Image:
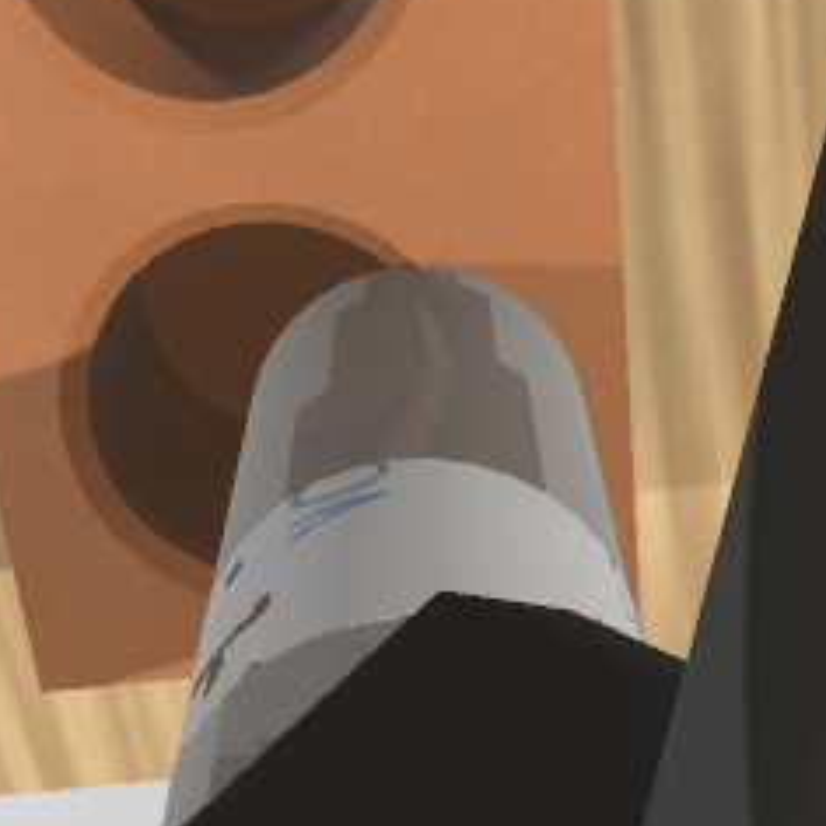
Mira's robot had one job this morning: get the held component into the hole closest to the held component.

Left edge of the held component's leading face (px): (268, 415)
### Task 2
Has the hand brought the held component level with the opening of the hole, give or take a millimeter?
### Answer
Yes
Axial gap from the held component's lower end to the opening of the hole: 0.2 mm
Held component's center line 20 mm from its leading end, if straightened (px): (419, 523)
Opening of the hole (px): (271, 416)
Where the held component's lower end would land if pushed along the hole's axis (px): (418, 429)
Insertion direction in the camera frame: [-0.04, -0.51, 0.86]
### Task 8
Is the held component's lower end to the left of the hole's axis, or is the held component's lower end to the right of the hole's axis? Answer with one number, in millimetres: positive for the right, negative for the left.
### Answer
12.2
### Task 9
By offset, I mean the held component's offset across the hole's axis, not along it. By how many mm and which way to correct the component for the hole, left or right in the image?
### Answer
12.2 mm left
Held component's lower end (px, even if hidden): (418, 430)
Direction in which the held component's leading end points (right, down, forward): [-0.04, -0.51, 0.86]
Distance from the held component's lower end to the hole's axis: 12.2 mm
